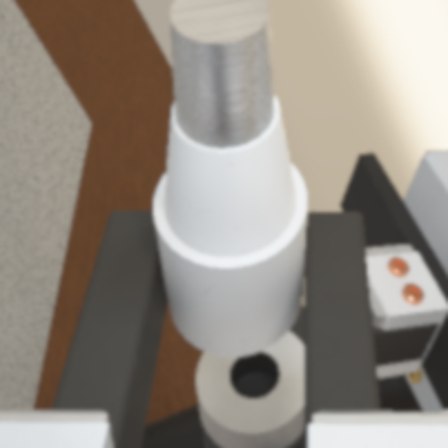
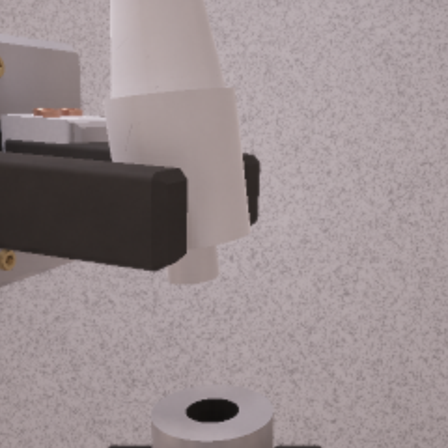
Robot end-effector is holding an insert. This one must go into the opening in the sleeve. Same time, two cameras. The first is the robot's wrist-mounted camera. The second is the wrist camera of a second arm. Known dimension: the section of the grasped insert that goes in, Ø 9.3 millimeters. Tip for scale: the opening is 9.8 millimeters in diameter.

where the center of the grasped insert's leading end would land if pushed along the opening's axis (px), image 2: (198, 402)
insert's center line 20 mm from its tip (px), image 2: (178, 164)
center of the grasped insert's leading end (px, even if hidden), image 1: (237, 314)
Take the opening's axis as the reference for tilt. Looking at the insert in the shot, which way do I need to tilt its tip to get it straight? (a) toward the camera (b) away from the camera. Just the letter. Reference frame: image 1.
a
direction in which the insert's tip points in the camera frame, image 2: [0.10, 0.97, 0.24]
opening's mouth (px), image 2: (212, 410)
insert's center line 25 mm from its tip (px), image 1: (232, 226)
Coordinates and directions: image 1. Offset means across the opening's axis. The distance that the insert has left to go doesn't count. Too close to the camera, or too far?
Too close.
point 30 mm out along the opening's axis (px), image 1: (248, 273)
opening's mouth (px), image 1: (254, 374)
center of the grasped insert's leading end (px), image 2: (194, 278)
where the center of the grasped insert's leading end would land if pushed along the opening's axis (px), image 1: (243, 393)
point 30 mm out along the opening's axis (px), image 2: (208, 249)
